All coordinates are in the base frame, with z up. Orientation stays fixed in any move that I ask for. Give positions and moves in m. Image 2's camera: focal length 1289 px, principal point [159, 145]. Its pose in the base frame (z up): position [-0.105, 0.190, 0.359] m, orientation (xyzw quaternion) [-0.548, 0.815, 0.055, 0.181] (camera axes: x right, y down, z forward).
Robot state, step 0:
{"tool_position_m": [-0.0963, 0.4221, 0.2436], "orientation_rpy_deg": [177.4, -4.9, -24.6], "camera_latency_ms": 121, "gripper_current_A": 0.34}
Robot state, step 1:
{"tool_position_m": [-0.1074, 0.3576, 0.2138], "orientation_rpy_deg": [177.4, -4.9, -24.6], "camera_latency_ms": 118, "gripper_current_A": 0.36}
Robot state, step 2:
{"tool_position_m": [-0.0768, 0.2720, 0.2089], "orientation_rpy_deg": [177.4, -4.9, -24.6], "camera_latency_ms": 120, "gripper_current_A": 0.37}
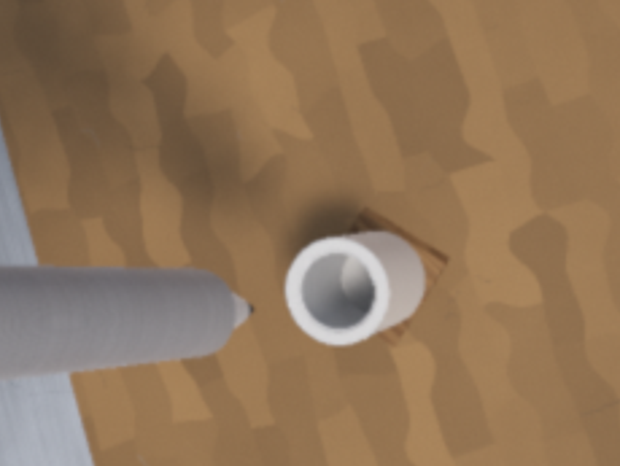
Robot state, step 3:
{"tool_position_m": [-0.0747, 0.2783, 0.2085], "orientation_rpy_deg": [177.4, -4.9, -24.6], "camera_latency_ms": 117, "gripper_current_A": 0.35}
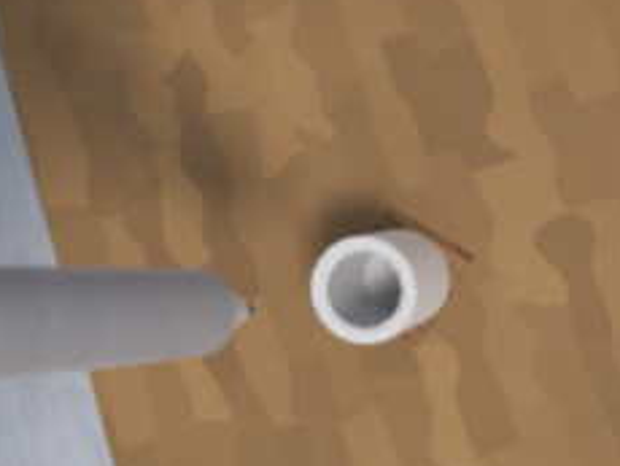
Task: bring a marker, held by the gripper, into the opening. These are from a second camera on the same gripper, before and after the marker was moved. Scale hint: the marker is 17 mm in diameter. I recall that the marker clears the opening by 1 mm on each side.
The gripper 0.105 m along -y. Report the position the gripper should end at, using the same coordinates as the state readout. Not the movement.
[-0.0747, 0.1733, 0.2085]
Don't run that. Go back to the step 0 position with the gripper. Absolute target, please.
[-0.0963, 0.4221, 0.2436]
